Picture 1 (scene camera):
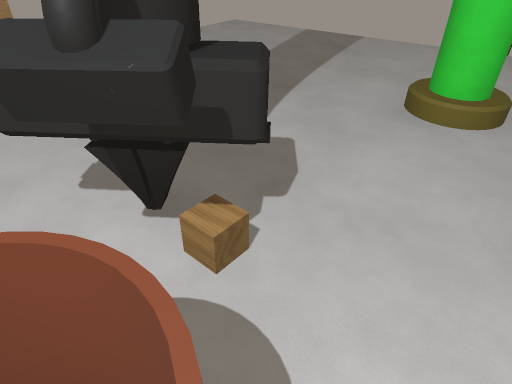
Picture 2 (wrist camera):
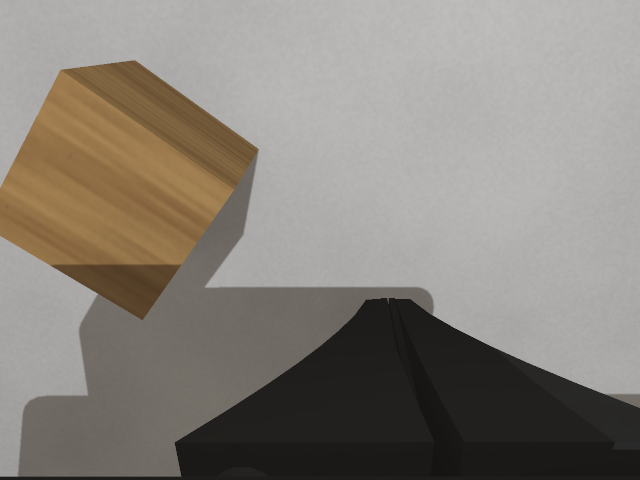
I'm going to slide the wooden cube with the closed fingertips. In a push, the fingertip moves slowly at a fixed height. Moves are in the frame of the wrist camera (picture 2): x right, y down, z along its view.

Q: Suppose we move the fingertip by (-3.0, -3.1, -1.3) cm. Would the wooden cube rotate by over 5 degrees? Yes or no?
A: Yes

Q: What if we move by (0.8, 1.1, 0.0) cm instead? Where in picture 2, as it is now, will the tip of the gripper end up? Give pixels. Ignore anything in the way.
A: (429, 387)
